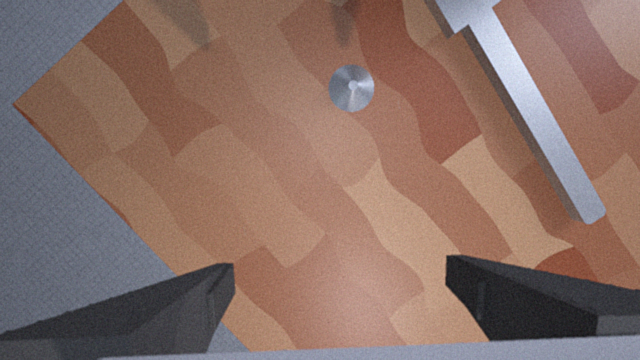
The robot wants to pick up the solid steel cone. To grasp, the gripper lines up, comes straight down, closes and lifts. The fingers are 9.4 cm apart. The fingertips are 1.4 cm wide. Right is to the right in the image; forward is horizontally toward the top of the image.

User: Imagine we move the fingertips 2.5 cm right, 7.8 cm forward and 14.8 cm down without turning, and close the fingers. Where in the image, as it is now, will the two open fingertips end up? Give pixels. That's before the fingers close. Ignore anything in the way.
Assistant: (303, 125) and (400, 122)

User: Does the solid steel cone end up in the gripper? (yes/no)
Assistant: no
